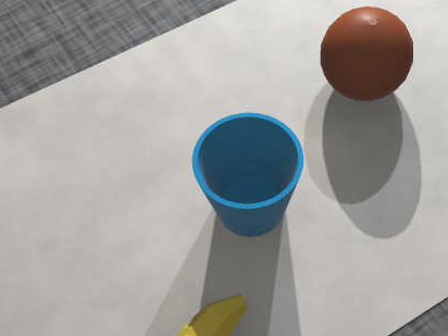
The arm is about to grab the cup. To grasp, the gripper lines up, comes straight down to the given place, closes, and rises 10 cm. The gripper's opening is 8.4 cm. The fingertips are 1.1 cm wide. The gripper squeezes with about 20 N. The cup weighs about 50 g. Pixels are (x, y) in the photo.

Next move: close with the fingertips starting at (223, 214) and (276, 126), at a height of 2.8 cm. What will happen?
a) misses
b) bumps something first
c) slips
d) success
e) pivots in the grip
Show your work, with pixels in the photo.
Way in: a finger hits the cup at (210, 189).
Answer: b
